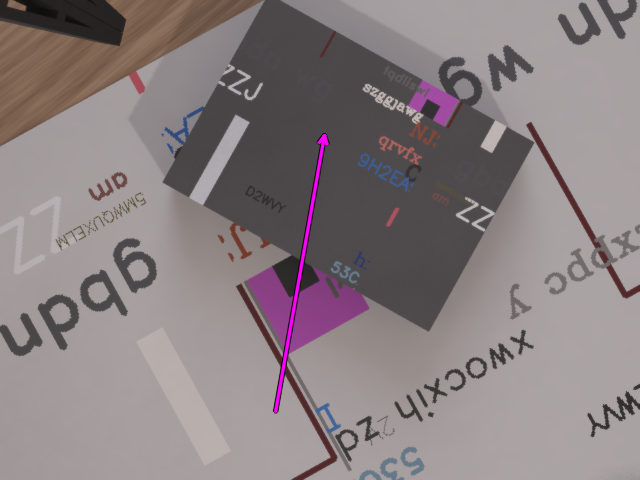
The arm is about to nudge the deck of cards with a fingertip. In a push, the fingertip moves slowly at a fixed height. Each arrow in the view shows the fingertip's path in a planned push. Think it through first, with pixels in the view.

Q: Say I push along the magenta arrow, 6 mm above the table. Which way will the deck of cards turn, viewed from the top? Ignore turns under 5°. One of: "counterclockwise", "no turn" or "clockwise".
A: Center of mass: (347, 165)
Path: (275, 411) to (324, 135)
Looking along the push, its line passes 9 mm left of the center of mass.
Pushing on the left turns it clockwise.
Answer: clockwise
